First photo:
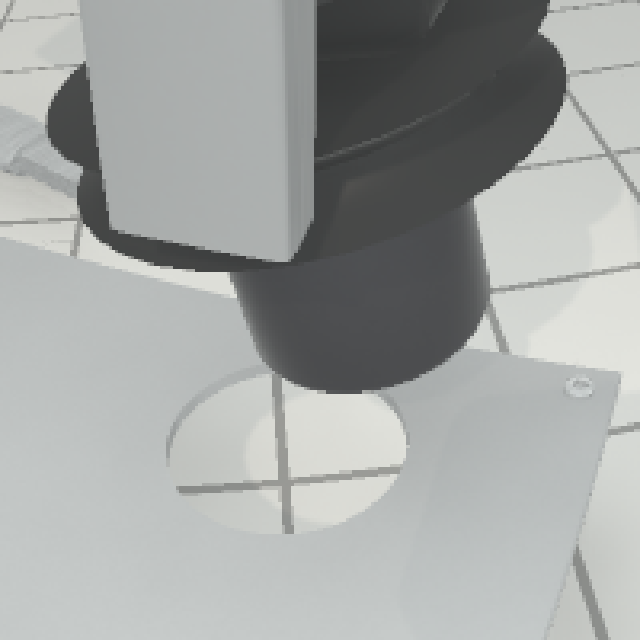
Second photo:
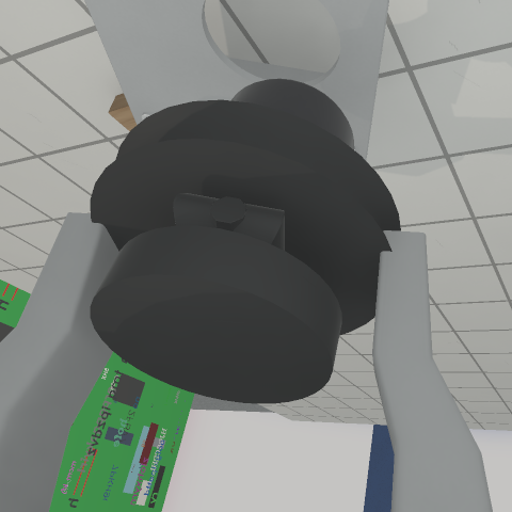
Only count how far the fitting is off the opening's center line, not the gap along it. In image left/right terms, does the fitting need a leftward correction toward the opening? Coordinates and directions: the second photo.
Yes

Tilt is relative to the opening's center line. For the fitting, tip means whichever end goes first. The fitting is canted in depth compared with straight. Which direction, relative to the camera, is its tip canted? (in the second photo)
Away from the camera

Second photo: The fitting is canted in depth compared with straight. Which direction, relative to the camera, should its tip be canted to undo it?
Toward the camera

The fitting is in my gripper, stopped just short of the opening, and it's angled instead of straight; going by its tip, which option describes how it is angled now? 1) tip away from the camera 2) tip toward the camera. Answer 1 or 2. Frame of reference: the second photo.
1

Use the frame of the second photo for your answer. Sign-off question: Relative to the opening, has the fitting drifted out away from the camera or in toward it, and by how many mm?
Out away from the camera, 8 mm

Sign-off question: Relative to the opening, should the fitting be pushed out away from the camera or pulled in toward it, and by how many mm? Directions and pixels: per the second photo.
In toward the camera, 8 mm

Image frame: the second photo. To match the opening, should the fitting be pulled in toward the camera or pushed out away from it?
Pulled in

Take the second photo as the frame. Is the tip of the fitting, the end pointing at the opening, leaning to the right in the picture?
Yes

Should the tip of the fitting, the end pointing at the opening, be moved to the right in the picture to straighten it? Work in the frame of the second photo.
No

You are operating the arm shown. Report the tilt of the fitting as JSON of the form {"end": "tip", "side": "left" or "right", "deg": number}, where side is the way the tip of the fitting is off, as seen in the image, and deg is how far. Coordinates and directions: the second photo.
{"end": "tip", "side": "right", "deg": 4}
